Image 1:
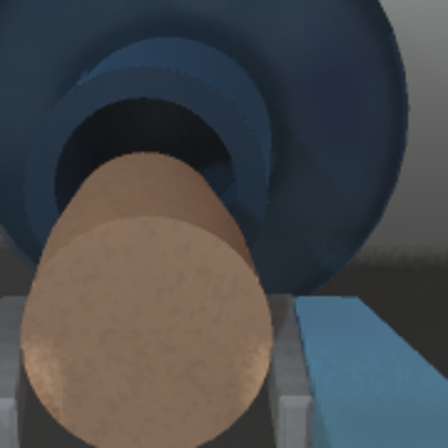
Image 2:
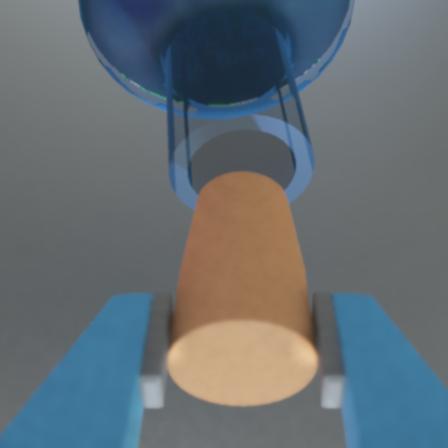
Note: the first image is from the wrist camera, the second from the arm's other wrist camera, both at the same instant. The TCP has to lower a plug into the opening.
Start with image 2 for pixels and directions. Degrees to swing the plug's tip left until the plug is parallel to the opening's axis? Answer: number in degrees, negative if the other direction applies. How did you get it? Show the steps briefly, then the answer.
Tip at (242, 206)
20 mm back along its center line: (242, 316)
If it were straight, that would be at (257, 321)
The difference has a component of 14.6 px left
At about 7.93 px/mm, that's 14.6 / 7.93 = 1.8 mm
Its tail end leans asin(1.8 / 20) = 5° that way, so its tip points right
Final answer: 5
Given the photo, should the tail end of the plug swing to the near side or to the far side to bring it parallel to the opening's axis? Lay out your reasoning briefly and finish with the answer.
If it were straight, the plug would be seen about 48° from end-on
It's seen about 44° from end-on
Its tail end leans 48 - 44 = 4° to the near side, so its tip points to the far side
Final answer: Far side
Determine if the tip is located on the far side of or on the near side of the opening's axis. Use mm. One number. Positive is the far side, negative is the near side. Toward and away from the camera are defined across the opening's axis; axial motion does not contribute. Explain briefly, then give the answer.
Image 2: tip at (242, 206), opening at (242, 171)
Image 1: tip at (145, 226), opening at (145, 188)
Let g be the gap along the axis, d the offset away from image 2's camera, and s the offset to the right in image 2
s ≈ -0.7 mm
In image 2 it looks 5.1 mm out along the axis: 0.7 g + 0.71 d = 5.1
In image 1 it looks 3.0 mm out along the axis: 0.22 g - 0.83 d + 0.51 s = 3.0
Solving: g = 9.0 mm, d = -1.7 mm
Final answer: -1.7
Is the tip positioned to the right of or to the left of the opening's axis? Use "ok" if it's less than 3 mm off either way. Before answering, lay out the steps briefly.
Tip at (242, 206), opening at (242, 171)
Gap along the axis ≈ 8.9 mm
Pushed straight in, it lands at (236, 164)
Its miss has a component of 4.5 px left
Scale that way ≈ 6.39 px/mm
Offset = 4.5 / 6.39 = 0.7 mm
Final answer: ok
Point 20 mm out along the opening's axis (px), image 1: (121, 237)
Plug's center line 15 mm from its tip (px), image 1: (146, 281)
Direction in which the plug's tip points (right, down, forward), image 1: [-0.01, -0.15, 0.99]
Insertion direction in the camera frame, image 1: [0.09, -0.09, 0.99]
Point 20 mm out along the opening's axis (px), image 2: (256, 272)
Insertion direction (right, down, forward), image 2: [-0.10, -0.72, 0.69]
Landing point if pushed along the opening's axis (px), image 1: (154, 205)
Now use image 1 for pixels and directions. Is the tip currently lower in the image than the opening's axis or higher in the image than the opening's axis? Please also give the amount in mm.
1.6 mm lower
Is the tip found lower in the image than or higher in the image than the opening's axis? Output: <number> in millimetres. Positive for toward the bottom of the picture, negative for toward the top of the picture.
1.6
